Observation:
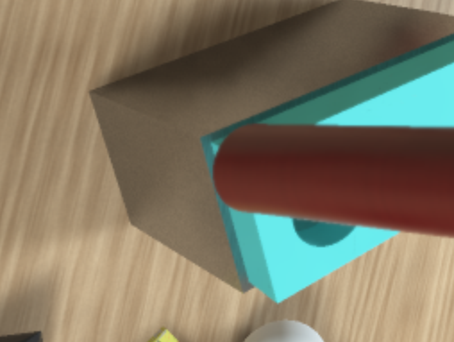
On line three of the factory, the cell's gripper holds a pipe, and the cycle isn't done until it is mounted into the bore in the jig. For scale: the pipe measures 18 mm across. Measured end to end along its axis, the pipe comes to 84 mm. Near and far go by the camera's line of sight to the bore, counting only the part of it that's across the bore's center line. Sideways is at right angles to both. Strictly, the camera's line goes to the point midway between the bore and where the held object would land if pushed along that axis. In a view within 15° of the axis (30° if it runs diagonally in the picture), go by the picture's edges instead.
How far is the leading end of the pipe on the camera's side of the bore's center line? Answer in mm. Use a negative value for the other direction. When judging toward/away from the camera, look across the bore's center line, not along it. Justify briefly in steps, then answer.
Tip at (252, 167), bore at (330, 205)
Gap along the axis ≈ 12.2 mm
Pushed straight in, it lands at (226, 153)
Its miss has a component of 116.0 px closer to the camera
Scale that way ≈ 3.7 px/mm
Offset = 116.0 / 3.7 = 31.4 mm
Answer: +31.4

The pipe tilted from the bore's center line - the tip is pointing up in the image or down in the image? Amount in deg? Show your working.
Tip at (252, 167)
50 mm back along its center line: (422, 179)
If it were straight, that would be at (393, 246)
The difference has a component of 72.8 px up in the image
At about 6.18 px/mm, that's 72.8 / 6.18 = 11.8 mm
Its back end leans asin(11.8 / 50) = 14° that way, so its tip points down in the image
Answer: Down, 14 degrees

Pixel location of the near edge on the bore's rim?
(299, 188)

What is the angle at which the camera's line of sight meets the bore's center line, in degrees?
37 degrees

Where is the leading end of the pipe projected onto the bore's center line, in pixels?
(358, 220)

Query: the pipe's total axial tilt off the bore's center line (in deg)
14 degrees
